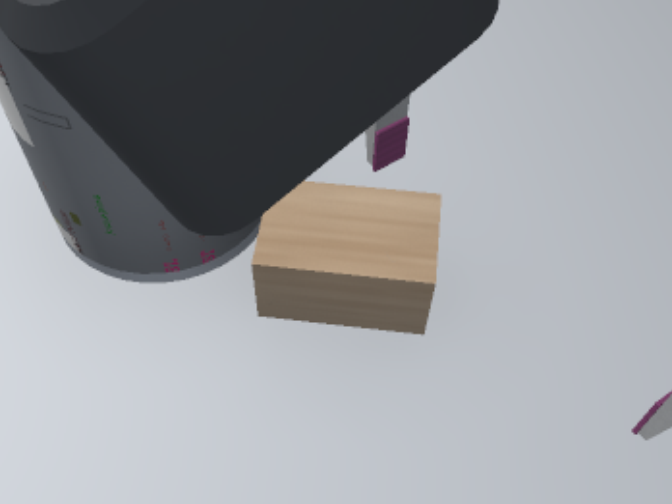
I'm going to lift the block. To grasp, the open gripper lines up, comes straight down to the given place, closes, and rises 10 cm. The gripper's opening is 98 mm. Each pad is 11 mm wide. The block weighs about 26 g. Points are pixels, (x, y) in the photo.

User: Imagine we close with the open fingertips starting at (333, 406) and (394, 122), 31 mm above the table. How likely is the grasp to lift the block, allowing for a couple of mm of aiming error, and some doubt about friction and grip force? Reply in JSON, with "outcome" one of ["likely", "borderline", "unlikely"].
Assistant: {"outcome": "unlikely"}
